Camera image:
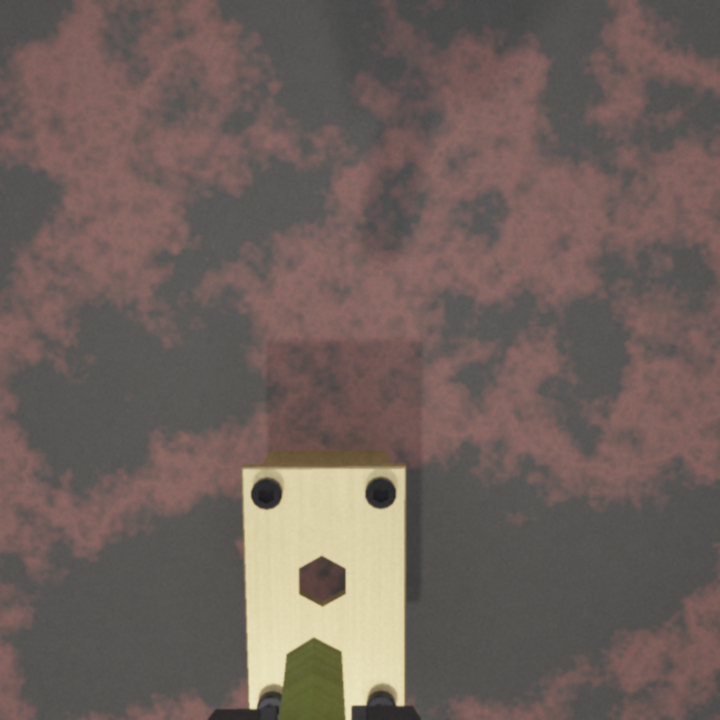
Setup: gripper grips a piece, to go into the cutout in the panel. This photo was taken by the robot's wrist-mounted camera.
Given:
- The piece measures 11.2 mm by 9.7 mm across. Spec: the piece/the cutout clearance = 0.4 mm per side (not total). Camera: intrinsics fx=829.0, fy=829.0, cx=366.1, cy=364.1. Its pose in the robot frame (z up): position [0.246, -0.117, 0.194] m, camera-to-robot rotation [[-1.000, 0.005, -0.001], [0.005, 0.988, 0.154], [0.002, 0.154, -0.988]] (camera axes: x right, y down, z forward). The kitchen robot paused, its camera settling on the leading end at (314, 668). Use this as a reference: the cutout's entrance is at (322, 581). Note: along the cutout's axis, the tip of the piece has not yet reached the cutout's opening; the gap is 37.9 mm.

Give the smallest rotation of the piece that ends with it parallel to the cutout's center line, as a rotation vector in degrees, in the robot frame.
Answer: [-6, 3, 0]
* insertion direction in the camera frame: [0.00, -0.15, 0.99]

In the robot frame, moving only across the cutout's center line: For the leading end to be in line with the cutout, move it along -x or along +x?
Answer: +x
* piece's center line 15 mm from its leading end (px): (313, 708)
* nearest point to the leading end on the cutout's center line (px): (311, 671)

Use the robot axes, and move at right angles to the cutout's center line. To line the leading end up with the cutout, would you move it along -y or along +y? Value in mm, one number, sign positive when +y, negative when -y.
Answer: +0.5

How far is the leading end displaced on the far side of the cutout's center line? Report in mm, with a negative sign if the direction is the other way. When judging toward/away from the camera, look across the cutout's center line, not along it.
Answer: -0.6

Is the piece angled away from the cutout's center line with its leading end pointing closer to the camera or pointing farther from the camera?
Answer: farther

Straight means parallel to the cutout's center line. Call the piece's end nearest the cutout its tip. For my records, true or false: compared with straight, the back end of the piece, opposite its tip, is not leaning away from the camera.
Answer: True
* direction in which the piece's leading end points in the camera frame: [-0.05, -0.05, 1.00]

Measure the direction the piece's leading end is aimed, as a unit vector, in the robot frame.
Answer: [0.05, 0.10, -0.99]
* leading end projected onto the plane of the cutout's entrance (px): (324, 579)
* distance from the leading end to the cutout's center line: 0.8 mm
